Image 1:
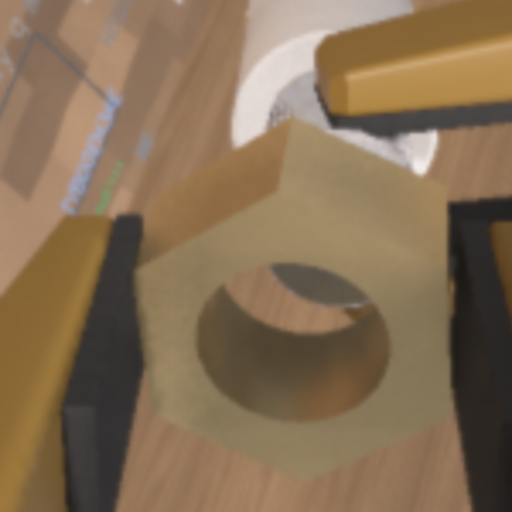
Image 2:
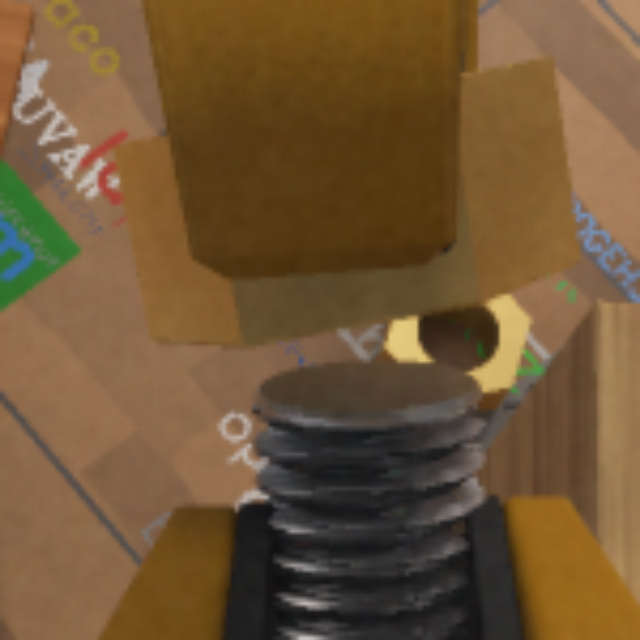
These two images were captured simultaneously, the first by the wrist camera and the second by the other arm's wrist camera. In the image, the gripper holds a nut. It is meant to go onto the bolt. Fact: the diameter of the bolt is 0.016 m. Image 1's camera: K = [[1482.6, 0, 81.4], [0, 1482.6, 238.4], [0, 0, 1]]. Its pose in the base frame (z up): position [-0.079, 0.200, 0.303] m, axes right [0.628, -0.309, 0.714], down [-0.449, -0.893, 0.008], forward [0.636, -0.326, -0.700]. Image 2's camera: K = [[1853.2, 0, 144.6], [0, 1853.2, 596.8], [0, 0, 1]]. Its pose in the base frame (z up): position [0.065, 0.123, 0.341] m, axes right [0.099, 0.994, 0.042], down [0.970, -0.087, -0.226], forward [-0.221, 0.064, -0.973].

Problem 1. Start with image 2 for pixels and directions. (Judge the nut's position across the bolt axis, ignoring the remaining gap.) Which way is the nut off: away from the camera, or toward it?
away
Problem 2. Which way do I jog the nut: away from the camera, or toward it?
toward
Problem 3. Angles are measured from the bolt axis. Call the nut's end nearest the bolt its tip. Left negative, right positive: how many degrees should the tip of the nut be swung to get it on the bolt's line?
-8°
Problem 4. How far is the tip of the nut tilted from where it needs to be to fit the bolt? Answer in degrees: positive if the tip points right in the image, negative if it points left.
+8°
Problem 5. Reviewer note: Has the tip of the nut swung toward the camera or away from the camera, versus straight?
The tip has swung 5° toward the camera.
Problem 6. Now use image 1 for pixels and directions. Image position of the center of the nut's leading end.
[304, 259]
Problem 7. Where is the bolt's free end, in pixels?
[339, 236]
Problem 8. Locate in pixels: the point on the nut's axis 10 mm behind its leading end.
[295, 321]
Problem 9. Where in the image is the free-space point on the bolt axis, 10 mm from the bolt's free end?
[341, 279]
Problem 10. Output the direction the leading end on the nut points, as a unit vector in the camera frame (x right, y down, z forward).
[0.20, -0.51, 0.83]
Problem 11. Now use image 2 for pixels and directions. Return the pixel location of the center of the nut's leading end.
[362, 304]
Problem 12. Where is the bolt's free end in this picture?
[366, 384]
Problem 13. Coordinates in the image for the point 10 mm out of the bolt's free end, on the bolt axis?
[363, 235]
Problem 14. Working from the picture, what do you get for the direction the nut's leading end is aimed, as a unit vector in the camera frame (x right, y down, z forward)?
[0.19, 0.95, 0.24]
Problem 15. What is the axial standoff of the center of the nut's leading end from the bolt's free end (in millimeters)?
4.8
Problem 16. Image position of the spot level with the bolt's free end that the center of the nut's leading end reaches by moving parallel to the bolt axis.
[363, 373]
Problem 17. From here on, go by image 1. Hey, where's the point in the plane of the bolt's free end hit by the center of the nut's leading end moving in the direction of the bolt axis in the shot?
[304, 239]
